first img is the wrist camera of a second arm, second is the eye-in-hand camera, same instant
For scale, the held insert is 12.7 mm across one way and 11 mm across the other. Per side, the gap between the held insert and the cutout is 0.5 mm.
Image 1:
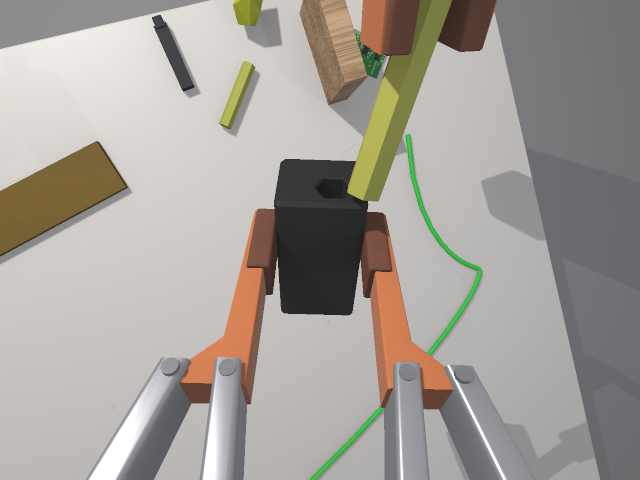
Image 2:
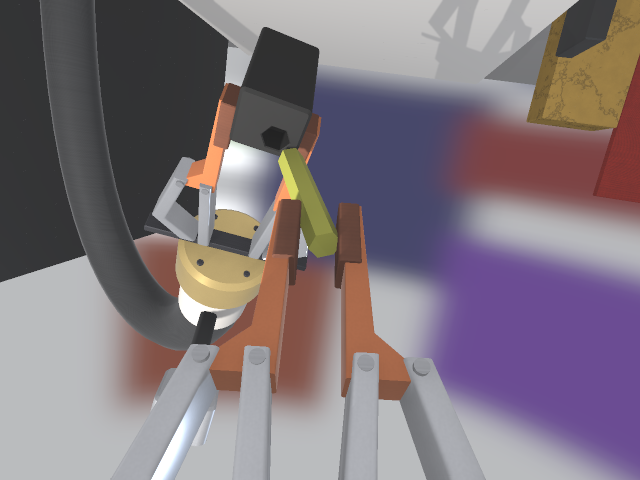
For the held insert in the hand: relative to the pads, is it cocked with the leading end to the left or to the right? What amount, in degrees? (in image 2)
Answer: Left, 16 degrees
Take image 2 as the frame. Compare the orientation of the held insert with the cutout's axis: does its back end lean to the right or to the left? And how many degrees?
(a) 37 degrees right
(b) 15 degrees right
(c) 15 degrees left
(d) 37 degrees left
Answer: b
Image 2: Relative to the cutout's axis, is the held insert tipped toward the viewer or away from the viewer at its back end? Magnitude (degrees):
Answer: Toward, 13 degrees
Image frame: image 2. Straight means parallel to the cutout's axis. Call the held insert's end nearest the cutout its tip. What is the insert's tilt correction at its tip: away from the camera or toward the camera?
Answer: The tip needs 13° toward the camera.
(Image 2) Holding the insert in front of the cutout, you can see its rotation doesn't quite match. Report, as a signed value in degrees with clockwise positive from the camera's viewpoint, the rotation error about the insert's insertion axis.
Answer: -23 degrees
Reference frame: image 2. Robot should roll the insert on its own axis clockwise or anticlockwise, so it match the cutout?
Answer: clockwise
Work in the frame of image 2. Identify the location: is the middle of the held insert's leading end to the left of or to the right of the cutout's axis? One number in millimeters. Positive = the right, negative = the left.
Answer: 8.7
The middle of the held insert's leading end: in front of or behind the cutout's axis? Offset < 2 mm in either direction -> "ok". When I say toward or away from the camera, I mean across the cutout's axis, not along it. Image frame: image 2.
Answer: Behind
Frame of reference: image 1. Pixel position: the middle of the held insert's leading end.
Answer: [362, 193]
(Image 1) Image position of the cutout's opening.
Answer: [334, 187]
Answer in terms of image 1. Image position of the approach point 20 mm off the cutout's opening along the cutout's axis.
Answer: [337, 136]
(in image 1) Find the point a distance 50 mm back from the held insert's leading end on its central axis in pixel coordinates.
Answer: [417, 34]
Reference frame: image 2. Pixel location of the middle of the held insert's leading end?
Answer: [290, 158]
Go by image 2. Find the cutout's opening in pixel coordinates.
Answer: [275, 139]
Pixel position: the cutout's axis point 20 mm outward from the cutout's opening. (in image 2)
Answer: [269, 166]
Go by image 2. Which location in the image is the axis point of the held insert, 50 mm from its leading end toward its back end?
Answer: [315, 220]
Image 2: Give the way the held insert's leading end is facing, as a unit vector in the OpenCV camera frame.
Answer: [-0.25, -0.64, 0.73]
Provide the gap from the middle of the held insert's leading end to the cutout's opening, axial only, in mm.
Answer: 2.3 mm
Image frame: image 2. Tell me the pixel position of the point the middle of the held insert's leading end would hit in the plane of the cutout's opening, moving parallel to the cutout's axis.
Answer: [291, 155]
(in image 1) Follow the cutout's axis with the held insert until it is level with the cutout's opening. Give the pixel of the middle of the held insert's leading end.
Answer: [362, 199]
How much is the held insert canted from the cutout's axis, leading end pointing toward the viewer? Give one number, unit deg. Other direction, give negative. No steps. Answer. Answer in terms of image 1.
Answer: 16
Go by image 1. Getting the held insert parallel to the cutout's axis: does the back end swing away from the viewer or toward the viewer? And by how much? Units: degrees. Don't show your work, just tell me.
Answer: Toward, 16 degrees
